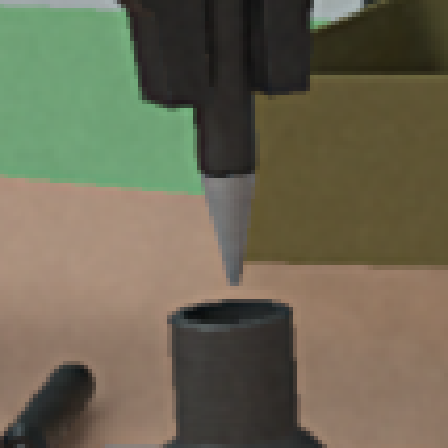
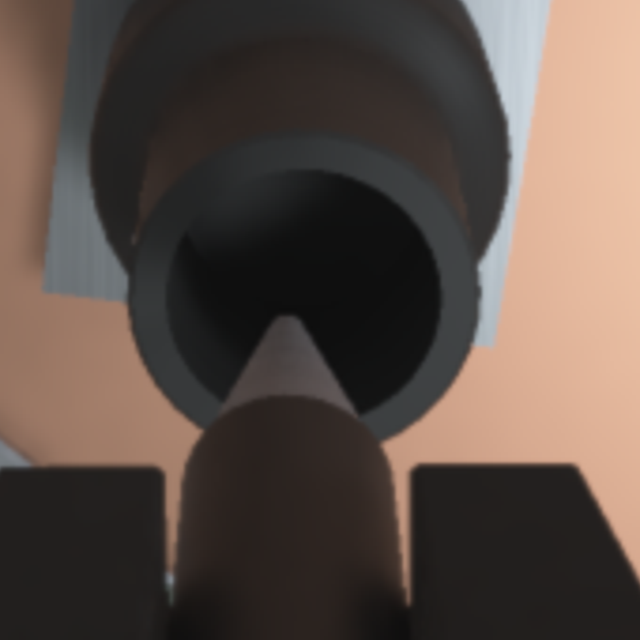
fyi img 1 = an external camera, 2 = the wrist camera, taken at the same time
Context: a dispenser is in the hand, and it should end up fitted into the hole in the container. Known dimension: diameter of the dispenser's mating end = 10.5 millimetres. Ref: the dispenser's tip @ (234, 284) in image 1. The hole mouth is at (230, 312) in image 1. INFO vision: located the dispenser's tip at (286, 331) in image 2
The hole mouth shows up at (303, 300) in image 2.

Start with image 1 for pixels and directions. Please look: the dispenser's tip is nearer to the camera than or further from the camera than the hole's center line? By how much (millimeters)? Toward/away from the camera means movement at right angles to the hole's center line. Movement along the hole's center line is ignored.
Further, 1 mm
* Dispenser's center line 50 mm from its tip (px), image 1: (218, 21)
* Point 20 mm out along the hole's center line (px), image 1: (224, 207)
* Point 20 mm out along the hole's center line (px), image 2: (307, 432)
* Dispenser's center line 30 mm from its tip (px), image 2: (288, 561)
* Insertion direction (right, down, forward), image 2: [0.02, -0.25, 0.97]
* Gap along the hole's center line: 5 mm
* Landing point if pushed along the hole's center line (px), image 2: (286, 301)
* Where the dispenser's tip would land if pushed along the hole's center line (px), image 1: (236, 311)
